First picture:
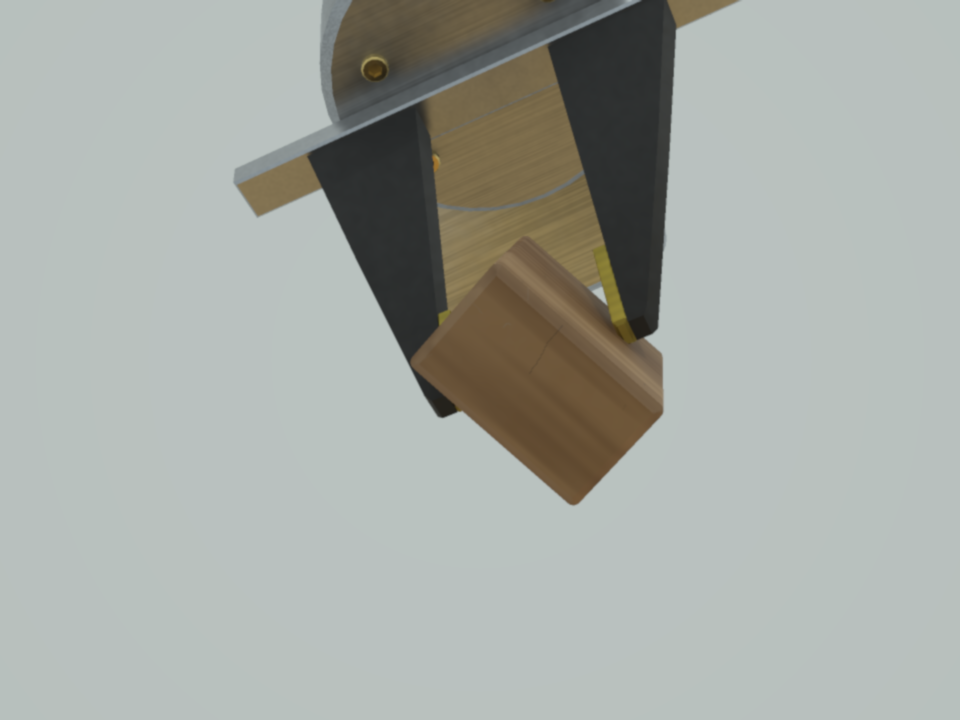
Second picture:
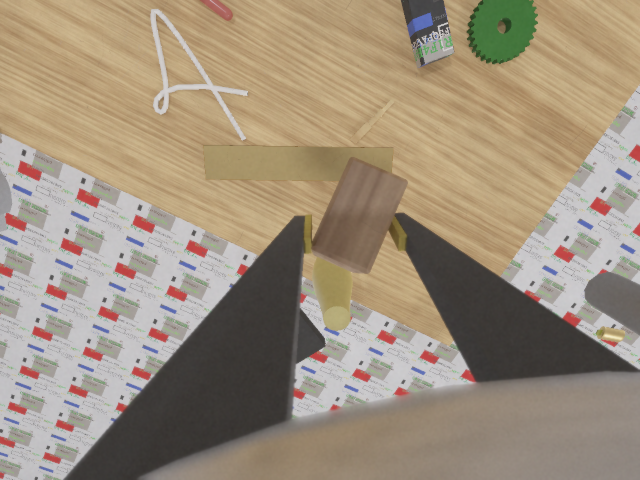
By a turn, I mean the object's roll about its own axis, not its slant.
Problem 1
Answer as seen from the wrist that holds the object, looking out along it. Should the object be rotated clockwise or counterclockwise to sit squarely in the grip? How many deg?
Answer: 25.7° counterclockwise
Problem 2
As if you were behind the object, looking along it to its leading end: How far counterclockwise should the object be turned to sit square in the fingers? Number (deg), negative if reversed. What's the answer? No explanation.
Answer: 25.7
